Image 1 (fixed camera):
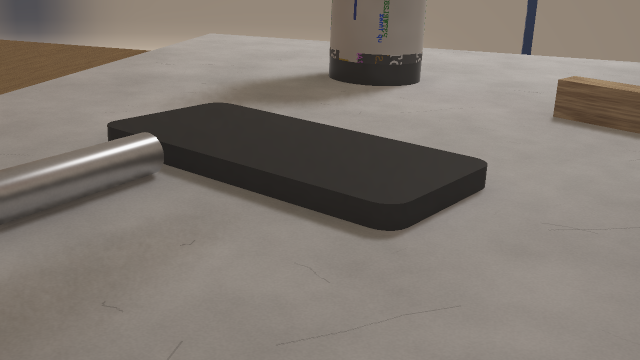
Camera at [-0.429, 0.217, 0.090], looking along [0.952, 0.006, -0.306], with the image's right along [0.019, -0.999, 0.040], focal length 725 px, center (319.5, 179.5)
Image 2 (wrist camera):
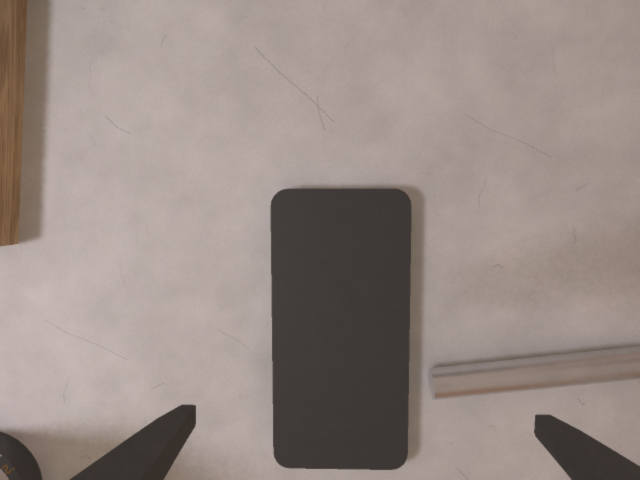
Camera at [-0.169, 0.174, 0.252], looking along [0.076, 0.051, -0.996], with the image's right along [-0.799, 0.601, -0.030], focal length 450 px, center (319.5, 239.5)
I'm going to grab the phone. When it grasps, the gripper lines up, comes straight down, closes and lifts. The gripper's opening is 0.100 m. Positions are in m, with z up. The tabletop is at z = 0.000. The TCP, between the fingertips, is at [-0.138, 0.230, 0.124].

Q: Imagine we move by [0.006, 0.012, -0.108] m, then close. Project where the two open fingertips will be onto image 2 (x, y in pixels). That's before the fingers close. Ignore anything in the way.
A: [261, 343] and [448, 348]

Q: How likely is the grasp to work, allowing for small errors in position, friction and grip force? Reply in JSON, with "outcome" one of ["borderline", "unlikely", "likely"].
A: {"outcome": "unlikely"}

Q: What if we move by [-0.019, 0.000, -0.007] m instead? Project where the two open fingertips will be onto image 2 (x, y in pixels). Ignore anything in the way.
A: [250, 368] and [576, 376]
